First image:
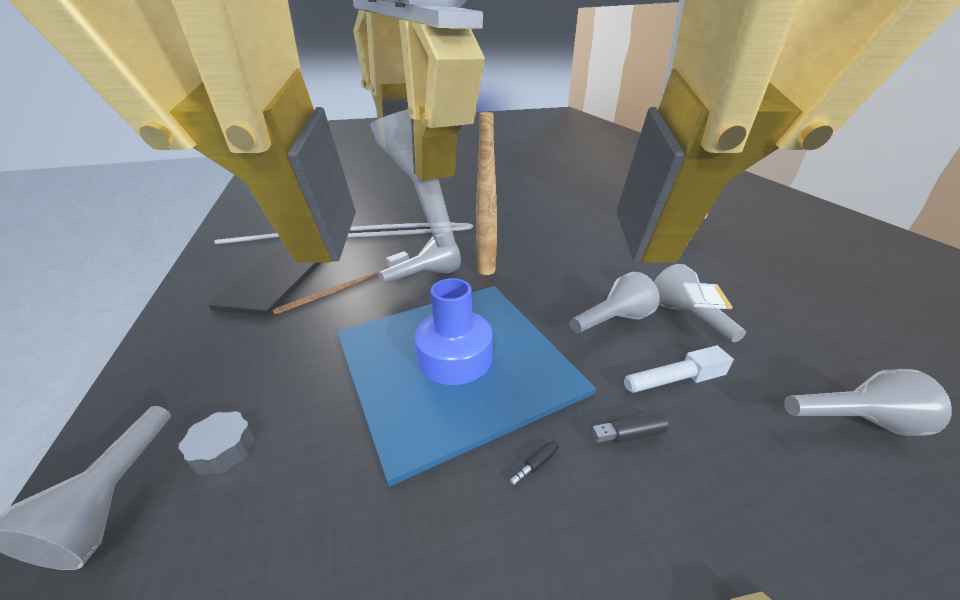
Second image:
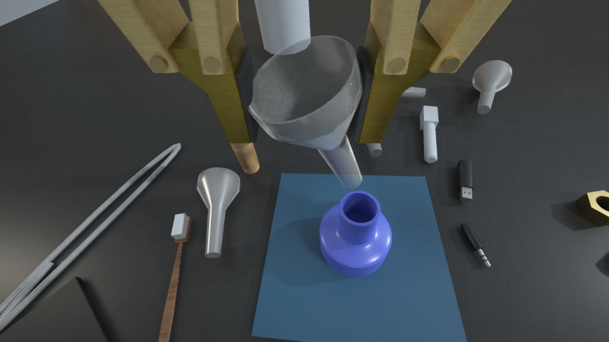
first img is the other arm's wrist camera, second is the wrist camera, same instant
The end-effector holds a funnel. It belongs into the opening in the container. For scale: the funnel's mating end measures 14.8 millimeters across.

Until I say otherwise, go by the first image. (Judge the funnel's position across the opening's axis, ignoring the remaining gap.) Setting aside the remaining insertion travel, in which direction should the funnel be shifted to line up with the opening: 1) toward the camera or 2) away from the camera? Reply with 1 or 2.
1
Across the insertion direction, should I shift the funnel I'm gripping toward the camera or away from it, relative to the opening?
I should shift it toward the camera.
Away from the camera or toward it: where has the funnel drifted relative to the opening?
Away from it
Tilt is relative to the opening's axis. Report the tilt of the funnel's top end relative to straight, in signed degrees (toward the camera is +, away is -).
-14°
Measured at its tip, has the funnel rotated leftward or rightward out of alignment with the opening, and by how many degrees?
Rightward, 14°
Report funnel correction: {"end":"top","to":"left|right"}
{"end":"top","to":"right"}
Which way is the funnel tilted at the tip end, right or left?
Right
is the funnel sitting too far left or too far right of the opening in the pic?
too far left
